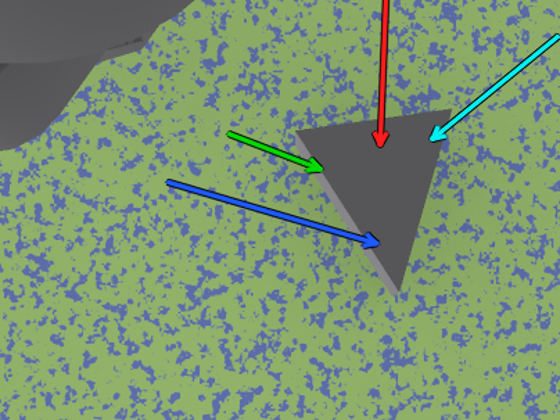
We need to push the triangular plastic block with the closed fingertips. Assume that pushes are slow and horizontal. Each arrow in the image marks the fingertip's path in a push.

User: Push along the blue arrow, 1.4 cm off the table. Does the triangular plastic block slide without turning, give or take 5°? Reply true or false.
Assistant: false
